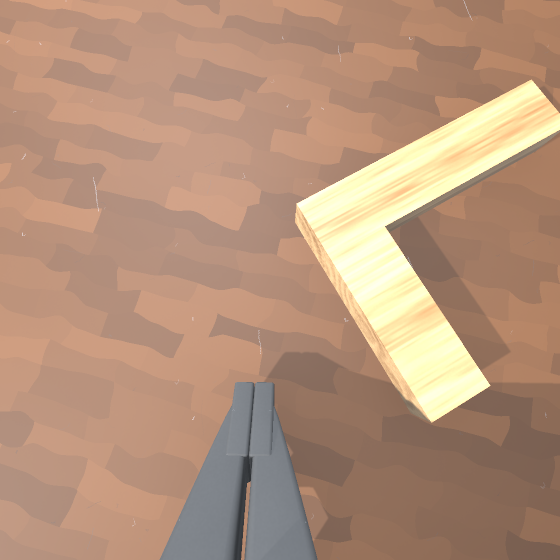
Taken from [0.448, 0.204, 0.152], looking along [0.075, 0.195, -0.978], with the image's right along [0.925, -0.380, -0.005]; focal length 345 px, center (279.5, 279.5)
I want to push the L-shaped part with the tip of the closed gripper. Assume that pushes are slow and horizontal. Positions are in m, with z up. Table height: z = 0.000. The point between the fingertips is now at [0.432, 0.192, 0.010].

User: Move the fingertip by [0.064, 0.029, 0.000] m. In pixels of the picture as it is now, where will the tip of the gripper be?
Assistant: [371, 271]

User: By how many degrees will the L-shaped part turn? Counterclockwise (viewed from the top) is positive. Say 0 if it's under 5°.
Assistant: 0

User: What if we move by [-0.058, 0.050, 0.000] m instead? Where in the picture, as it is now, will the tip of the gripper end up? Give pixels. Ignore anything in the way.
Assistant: [77, 333]

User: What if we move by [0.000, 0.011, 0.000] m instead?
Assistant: [245, 371]
